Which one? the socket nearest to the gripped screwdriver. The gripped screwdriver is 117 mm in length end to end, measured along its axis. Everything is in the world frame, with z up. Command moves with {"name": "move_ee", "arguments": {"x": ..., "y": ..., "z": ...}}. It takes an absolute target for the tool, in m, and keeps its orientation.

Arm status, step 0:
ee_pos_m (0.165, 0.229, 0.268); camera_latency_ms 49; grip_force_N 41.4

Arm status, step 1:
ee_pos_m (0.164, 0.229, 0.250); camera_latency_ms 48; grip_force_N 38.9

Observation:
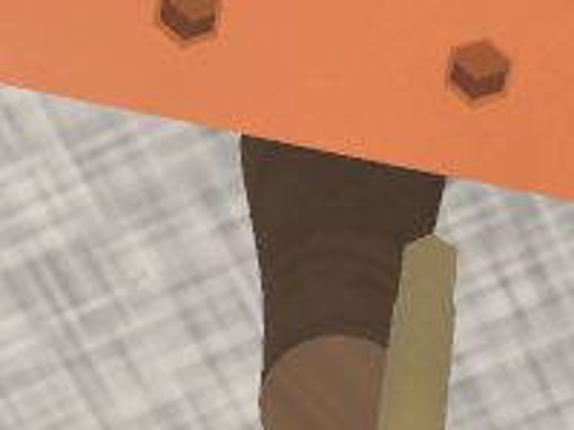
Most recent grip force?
38.9 N
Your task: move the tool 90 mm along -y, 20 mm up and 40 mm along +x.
{"name": "move_ee", "arguments": {"x": 0.204, "y": 0.139, "z": 0.270}}
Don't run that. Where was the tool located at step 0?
(0.165, 0.229, 0.268)
